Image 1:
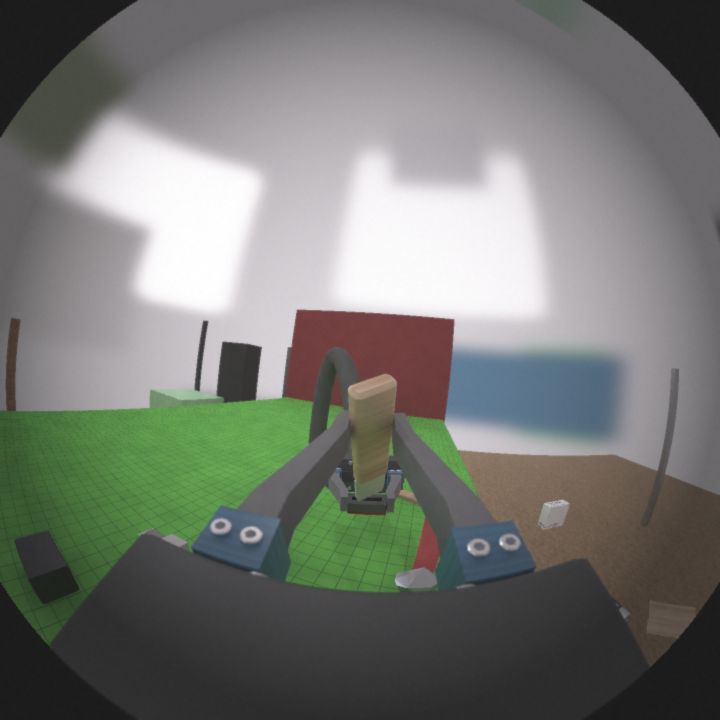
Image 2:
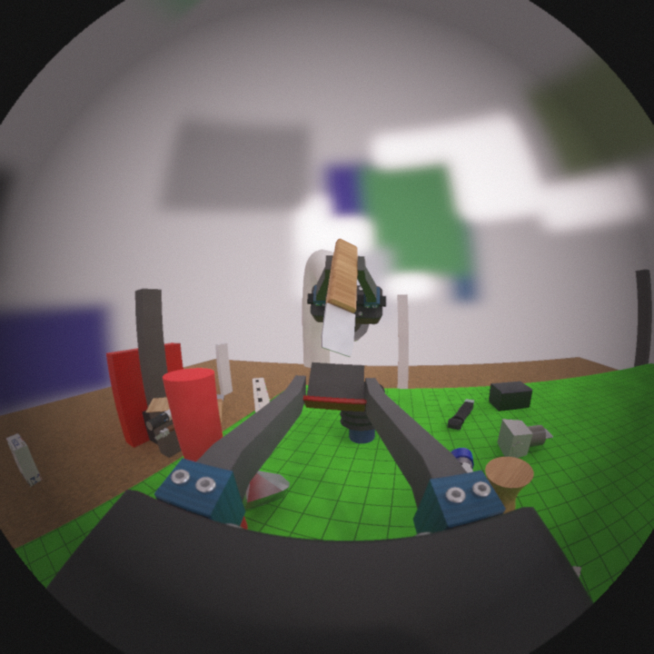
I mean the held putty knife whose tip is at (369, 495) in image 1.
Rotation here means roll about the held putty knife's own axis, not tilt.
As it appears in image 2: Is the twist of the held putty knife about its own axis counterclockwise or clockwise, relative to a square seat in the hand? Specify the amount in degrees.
Clockwise, 31°
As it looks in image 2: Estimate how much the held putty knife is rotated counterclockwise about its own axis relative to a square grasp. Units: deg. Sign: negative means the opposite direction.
-31
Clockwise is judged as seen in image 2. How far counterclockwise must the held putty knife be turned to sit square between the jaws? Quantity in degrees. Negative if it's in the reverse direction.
31
